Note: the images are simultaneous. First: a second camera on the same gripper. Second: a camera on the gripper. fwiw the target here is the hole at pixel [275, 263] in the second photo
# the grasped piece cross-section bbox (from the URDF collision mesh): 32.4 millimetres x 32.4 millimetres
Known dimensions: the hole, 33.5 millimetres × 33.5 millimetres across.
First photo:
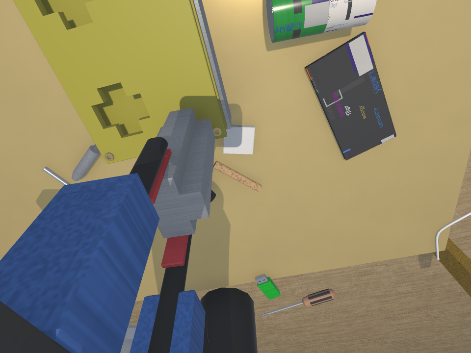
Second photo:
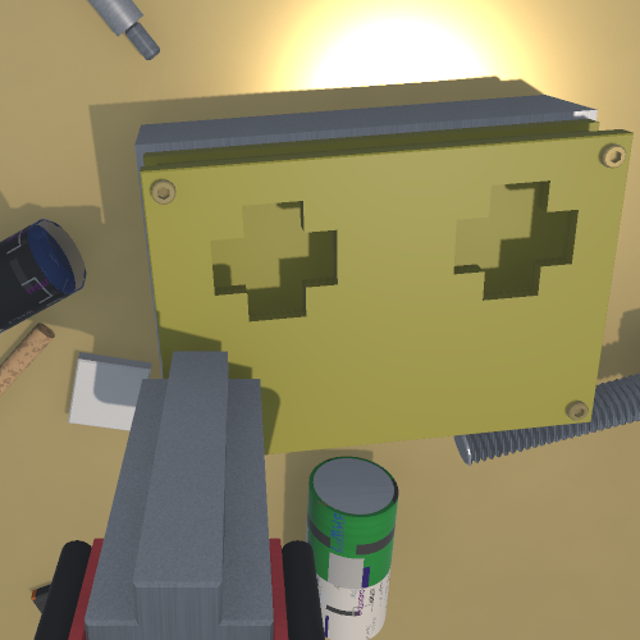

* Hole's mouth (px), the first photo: (121, 111)
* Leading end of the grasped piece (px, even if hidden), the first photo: (188, 132)
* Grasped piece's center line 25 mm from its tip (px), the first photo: (183, 151)
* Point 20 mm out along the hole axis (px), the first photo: (108, 122)
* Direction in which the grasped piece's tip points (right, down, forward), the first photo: [-0.03, -0.58, 0.81]
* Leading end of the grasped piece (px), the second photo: (201, 400)
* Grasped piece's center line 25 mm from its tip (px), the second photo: (196, 460)
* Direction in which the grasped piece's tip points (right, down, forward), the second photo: [0.00, -0.35, 0.94]
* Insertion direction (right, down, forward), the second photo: [-0.08, -0.34, 0.94]
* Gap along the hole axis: 3 mm
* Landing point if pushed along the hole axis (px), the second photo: (201, 394)
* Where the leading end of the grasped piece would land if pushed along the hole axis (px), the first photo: (189, 130)
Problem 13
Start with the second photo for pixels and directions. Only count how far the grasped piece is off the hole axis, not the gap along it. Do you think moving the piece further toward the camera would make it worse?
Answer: No
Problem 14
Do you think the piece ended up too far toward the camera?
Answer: No
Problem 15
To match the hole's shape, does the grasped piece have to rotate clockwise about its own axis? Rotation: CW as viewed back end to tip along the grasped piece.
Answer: No
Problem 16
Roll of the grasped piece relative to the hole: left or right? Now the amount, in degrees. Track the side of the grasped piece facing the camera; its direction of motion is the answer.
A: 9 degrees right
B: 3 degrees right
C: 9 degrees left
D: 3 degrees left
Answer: B
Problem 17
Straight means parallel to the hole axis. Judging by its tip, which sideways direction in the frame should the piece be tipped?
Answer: Left
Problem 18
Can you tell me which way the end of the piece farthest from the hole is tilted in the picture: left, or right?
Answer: Left
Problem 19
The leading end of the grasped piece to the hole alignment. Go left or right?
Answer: Right
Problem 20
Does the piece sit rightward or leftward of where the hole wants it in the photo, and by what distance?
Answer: Leftward, 26 mm
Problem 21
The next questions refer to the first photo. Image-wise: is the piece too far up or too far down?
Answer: Too far down
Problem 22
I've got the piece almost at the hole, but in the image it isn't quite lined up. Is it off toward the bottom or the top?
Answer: bottom
